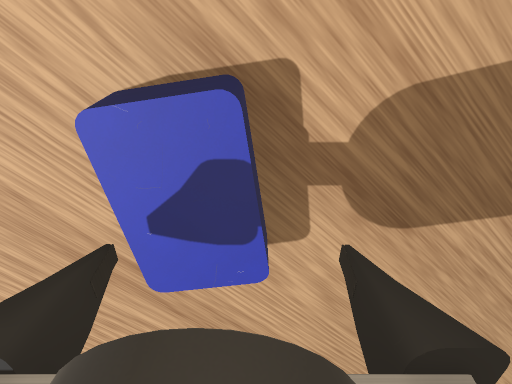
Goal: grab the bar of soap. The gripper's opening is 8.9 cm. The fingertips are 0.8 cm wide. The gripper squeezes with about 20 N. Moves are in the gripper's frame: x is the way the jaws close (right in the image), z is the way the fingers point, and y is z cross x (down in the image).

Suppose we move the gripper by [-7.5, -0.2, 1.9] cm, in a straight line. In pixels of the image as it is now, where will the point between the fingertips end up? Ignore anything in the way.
[63, 218]

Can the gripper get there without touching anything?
No

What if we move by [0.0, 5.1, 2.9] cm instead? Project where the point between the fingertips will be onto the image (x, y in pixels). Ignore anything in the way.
[235, 286]

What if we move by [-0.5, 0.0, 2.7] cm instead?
[221, 213]

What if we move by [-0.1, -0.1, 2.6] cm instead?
[229, 212]

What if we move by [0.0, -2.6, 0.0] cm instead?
[225, 196]

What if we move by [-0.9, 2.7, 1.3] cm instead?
[214, 276]

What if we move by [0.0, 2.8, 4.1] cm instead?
[235, 240]
